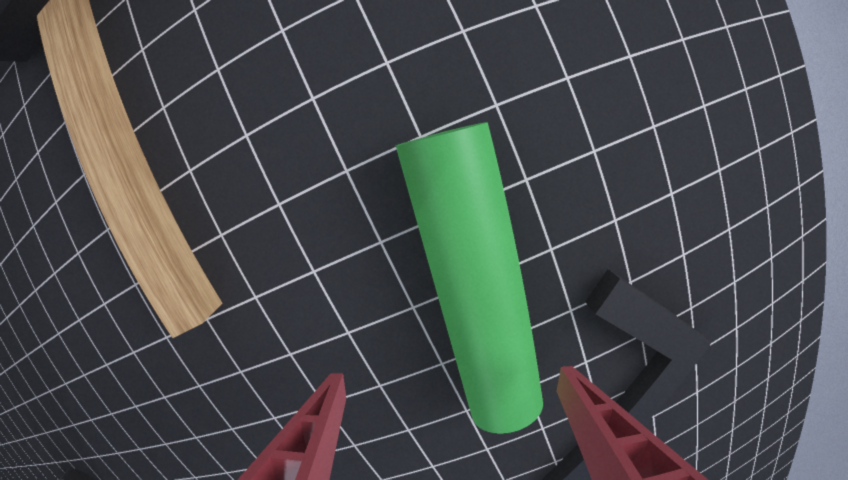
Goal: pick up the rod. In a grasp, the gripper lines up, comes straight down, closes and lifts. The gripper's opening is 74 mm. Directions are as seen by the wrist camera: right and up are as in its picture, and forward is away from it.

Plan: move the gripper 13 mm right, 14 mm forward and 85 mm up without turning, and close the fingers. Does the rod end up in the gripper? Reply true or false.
true
